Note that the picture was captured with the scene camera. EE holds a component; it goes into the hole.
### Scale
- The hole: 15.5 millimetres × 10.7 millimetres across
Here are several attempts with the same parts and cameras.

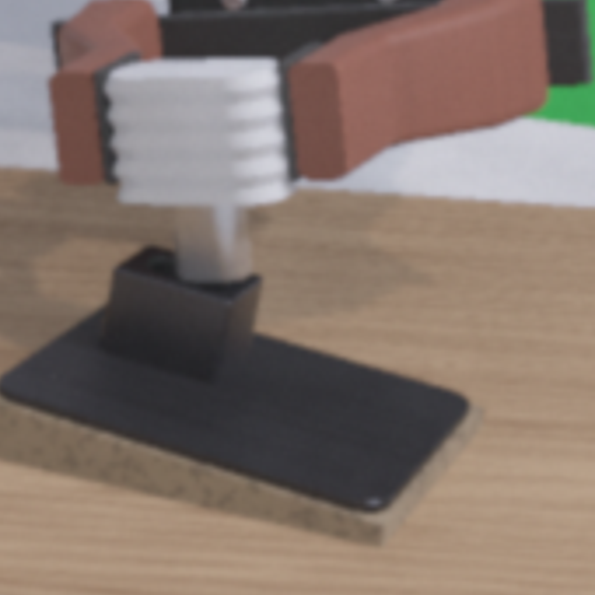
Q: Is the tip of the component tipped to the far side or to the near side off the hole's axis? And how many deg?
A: near side, 4 deg
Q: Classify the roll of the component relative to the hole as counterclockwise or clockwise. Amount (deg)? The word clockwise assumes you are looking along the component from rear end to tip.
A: clockwise, 6 deg
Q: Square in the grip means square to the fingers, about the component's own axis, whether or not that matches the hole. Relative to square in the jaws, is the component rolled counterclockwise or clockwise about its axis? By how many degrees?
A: clockwise, 6 deg
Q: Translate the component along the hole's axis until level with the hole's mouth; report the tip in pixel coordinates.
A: (213, 284)

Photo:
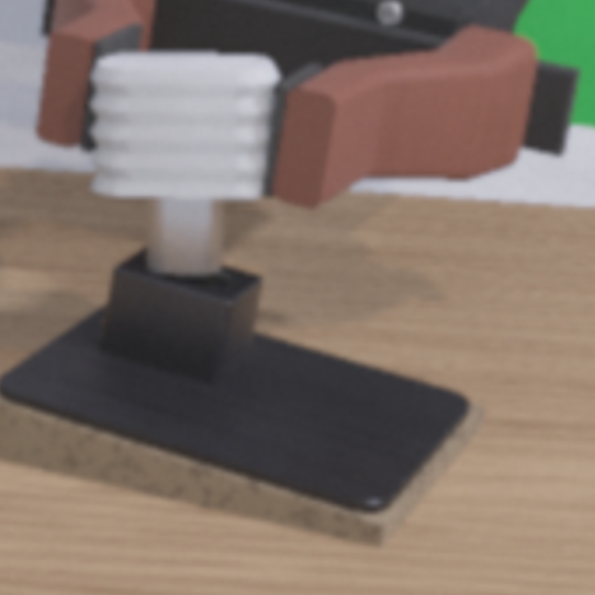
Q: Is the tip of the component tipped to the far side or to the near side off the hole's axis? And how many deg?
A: near side, 3 deg
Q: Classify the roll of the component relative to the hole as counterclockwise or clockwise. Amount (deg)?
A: counterclockwise, 17 deg
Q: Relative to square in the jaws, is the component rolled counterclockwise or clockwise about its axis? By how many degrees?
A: counterclockwise, 17 deg
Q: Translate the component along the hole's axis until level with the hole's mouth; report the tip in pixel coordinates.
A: (183, 274)

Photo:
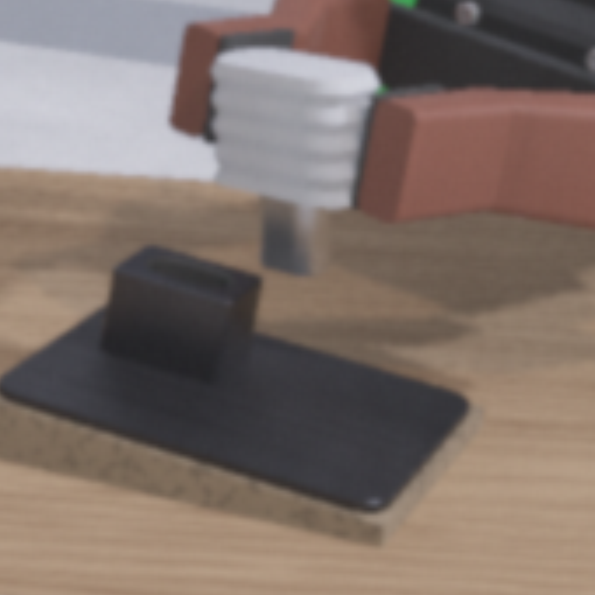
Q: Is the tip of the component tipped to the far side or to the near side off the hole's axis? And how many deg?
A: near side, 2 deg
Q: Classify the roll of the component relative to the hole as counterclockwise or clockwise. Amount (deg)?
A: clockwise, 23 deg
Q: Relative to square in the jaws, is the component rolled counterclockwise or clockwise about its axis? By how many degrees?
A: 0 deg
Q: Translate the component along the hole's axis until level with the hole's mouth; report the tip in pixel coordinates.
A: (291, 284)

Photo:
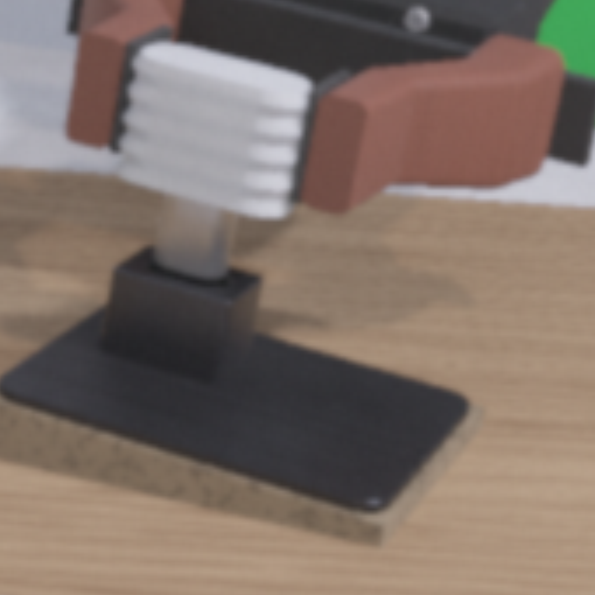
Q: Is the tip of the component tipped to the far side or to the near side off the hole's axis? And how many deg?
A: 0 deg
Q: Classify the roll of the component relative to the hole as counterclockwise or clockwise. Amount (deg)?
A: 0 deg
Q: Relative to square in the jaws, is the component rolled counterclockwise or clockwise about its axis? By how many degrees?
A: 0 deg
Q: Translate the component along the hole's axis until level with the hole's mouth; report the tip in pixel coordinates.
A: (189, 271)
